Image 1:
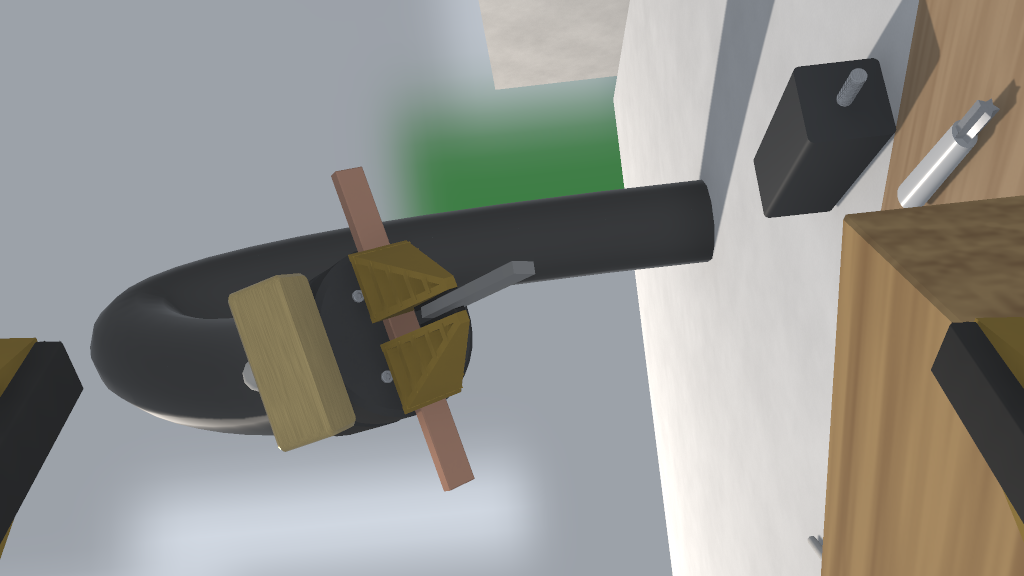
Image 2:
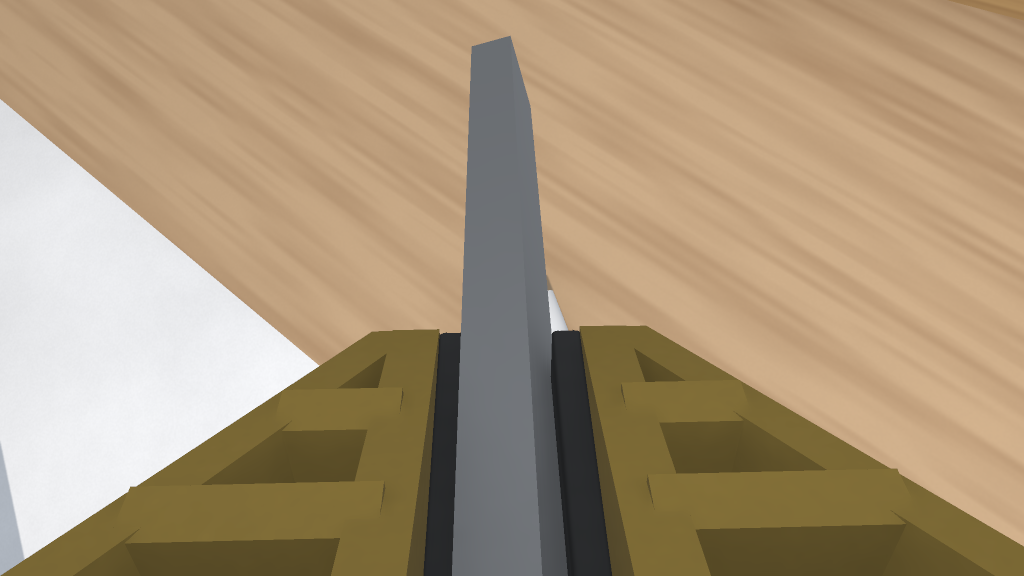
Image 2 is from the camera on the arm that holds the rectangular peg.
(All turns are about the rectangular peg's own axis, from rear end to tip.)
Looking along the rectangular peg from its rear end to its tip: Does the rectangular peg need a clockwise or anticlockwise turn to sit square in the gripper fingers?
clockwise
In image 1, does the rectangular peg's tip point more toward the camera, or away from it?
toward
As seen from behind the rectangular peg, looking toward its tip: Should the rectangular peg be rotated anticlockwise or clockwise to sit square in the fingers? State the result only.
clockwise
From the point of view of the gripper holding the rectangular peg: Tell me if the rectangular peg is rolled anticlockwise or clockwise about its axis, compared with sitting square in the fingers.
anticlockwise
